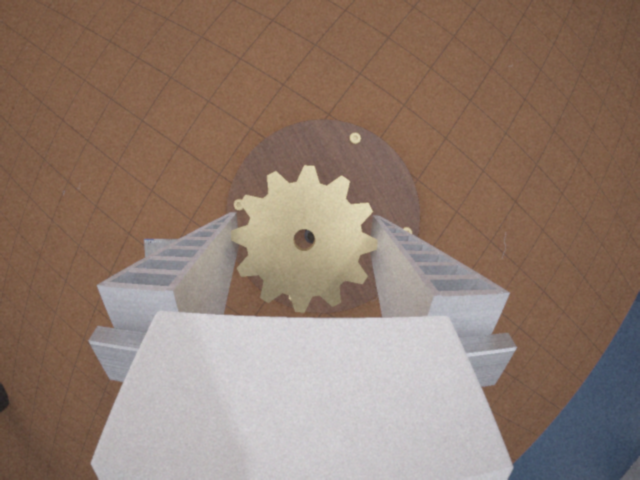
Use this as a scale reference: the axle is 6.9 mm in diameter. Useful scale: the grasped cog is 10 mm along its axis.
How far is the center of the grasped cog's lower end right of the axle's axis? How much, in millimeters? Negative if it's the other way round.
-3

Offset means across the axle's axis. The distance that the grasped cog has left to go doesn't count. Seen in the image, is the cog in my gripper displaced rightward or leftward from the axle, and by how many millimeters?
Leftward, 3 mm

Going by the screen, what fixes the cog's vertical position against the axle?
Bring it lower
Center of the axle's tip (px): (312, 236)
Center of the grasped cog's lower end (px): (304, 238)
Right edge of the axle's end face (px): (317, 236)
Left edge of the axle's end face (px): (307, 236)

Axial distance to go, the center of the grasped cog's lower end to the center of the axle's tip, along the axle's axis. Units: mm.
Hard to tell from nearly end-on: about 4 to 19 mm. A look from the side would help.
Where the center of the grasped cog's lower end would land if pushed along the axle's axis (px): (304, 233)
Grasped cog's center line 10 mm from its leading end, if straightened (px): (303, 242)
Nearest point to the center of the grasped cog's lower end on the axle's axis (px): (312, 241)
